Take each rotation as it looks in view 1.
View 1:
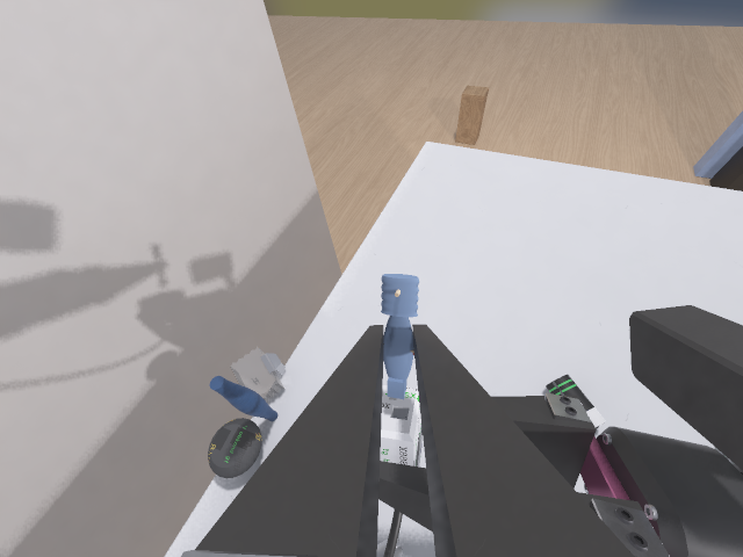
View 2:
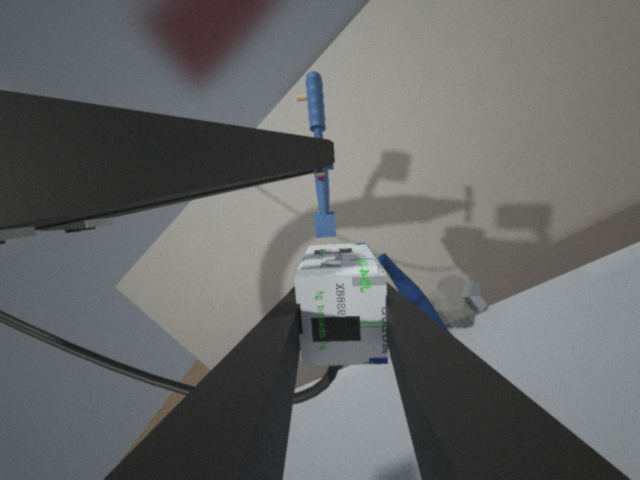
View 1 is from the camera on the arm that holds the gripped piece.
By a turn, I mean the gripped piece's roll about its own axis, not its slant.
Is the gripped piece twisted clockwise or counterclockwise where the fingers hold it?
clockwise
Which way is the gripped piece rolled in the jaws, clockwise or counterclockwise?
clockwise
